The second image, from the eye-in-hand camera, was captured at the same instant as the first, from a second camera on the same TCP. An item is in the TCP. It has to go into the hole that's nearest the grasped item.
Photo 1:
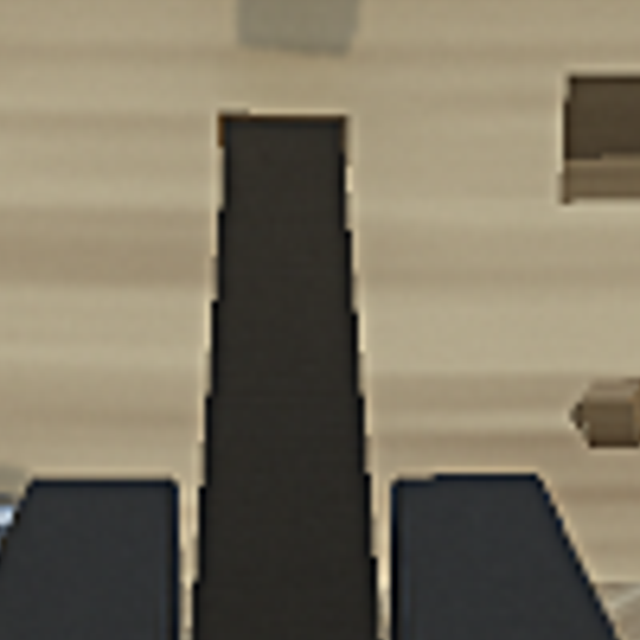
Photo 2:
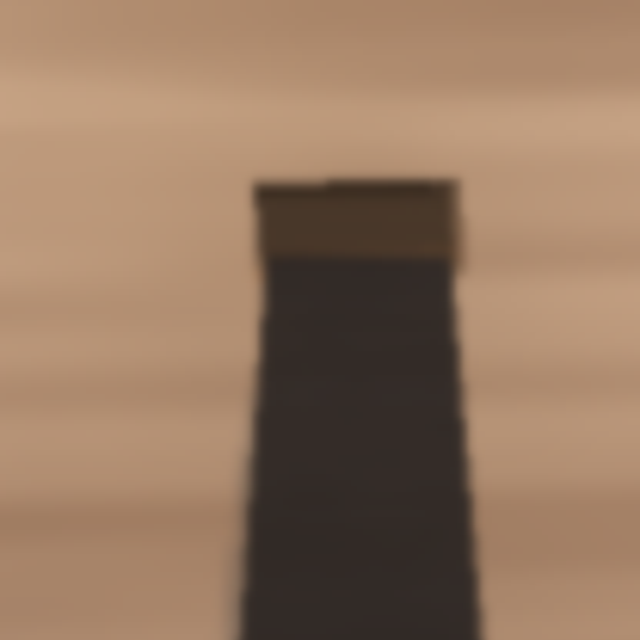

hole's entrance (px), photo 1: x=283, y=140
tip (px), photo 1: x=283, y=141
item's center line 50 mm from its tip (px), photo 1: x=285, y=550
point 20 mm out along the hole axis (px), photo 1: x=270, y=310
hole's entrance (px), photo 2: x=358, y=229
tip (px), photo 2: x=358, y=287
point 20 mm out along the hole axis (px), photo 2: x=382, y=346
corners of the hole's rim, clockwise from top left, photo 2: x=253, y=181, x=462, y=177, x=464, y=277, x=254, y=282
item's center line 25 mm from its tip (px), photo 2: x=360, y=573
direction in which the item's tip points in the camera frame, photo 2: [0.01, -0.15, 0.99]
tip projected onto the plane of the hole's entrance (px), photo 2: x=355, y=271
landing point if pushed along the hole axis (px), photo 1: x=285, y=118
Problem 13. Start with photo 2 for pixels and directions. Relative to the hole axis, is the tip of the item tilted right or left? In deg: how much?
right, 2.1°
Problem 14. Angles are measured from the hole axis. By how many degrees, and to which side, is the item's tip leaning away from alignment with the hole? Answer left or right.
2.1 degrees, right
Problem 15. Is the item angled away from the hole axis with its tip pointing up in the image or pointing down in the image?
up
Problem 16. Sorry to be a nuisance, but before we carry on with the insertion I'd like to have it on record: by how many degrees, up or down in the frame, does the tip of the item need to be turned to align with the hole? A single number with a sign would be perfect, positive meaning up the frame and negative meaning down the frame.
-8.5°
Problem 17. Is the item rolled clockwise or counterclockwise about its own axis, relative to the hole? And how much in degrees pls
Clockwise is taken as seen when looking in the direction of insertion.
clockwise, 0.3°
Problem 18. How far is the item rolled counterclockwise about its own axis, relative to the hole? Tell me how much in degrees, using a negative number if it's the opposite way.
-0.3
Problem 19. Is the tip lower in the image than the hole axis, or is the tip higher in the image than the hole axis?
lower
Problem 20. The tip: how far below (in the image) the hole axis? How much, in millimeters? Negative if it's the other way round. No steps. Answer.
+2
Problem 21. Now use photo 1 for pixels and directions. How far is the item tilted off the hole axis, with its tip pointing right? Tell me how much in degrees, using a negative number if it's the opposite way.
-1.6
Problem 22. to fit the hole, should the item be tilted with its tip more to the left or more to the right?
right
